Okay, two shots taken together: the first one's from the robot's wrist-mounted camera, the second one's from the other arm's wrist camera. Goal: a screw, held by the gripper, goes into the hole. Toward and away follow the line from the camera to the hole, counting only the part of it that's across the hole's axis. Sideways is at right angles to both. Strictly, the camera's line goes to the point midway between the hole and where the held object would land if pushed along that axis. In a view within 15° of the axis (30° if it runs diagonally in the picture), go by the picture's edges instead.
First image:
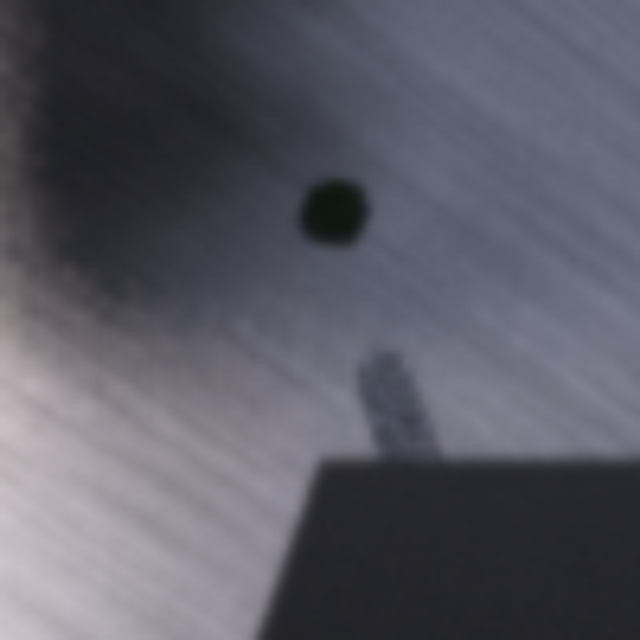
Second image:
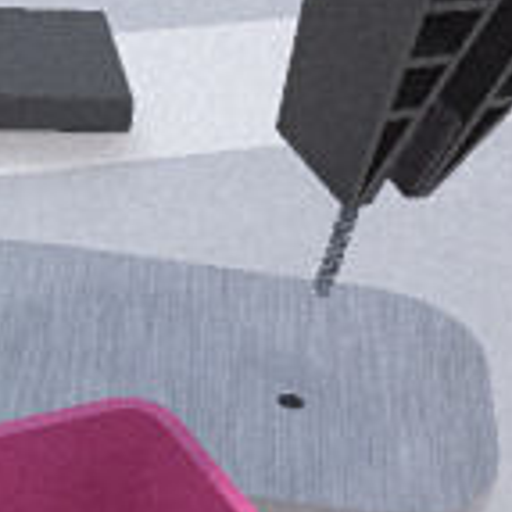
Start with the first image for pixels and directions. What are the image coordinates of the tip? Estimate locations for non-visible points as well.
(381, 370)
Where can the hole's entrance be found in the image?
(335, 215)
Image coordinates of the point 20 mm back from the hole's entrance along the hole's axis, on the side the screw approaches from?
(404, 366)
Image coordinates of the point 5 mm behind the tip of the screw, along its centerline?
(402, 431)
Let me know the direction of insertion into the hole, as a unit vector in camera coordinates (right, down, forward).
[-0.23, -0.16, 0.96]
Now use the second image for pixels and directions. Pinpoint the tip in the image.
(320, 293)
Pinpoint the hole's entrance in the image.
(291, 400)
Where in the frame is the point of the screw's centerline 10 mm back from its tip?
(341, 232)
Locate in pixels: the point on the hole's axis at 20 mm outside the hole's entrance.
(315, 289)
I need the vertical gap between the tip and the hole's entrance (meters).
0.020 m
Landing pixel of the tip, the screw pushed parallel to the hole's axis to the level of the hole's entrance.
(296, 404)
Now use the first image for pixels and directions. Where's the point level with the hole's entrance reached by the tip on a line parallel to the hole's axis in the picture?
(315, 217)
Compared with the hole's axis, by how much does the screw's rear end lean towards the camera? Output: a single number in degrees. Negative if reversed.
-9
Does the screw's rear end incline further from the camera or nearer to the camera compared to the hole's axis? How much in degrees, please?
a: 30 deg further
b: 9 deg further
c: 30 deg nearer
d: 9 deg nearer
b
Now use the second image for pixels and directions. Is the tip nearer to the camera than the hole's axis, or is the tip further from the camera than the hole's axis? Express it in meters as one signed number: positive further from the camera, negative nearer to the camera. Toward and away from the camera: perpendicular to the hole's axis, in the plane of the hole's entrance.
-0.001
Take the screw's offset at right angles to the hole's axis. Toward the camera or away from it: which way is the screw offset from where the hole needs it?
Toward
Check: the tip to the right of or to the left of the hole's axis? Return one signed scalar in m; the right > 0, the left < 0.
0.001
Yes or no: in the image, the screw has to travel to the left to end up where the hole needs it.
Yes
